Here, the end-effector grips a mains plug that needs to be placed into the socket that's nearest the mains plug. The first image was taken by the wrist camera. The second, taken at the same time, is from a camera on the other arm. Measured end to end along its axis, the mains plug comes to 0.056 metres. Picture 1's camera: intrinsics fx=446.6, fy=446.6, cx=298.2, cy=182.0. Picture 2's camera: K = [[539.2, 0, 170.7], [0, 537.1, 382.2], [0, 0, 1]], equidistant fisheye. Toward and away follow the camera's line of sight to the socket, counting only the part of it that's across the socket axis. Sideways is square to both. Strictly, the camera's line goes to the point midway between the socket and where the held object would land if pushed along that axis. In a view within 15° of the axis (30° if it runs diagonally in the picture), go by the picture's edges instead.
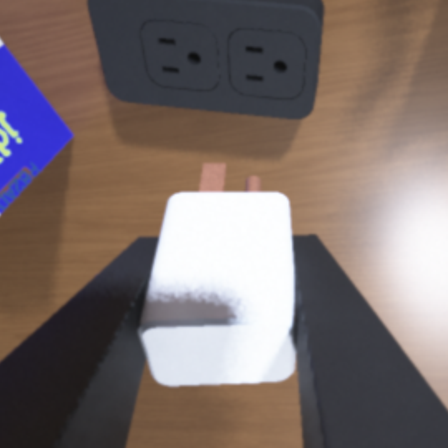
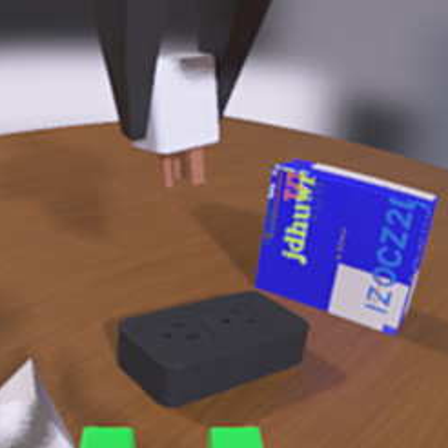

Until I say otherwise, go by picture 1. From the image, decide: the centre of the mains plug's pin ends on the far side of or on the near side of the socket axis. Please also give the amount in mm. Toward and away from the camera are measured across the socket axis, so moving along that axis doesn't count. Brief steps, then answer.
Picture 1: tip at [233, 181], socket at [266, 65]
Picture 2: tip at [179, 184], socket at [176, 333]
Let g be the gap along the axis, d the offset away from picture 1's camera, and s the offset to the right in picture 1
s ≈ 3.7 mm
In picture 1 it looks 34.8 mm out along the axis: 0.44 g + 0.9 d - 0.02 s = 34.8
In picture 2 it looks 64.7 mm out along the axis: 0.88 g + 0.46 d - 0.15 s = 64.7
Solving: g = 72.4 mm, d = 3.4 mm
Final answer: 3.4 mm to the far side
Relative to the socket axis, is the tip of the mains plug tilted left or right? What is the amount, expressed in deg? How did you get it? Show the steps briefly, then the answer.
Tip at [233, 181]
50 mm back along its center line: [223, 331]
If it were straight, that would be at [180, 326]
The difference has a component of 41.2 px right
At about 4.71 px/mm, that's 41.2 / 4.71 = 8.7 mm
Its back end leans asin(8.7 / 50) = 10° that way, so its tip points left
Final answer: 10° left
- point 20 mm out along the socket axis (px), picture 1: [257, 87]
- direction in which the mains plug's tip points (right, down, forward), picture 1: [-0.07, -0.64, 0.76]
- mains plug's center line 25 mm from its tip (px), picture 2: [174, 128]
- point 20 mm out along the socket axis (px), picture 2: [179, 296]
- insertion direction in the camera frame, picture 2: [-0.07, 0.82, 0.56]
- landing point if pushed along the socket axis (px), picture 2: [167, 330]
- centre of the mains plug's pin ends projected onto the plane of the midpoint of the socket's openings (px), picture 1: [272, 74]
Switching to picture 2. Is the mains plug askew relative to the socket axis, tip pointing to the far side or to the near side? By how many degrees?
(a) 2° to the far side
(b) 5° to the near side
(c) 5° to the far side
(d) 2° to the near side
c
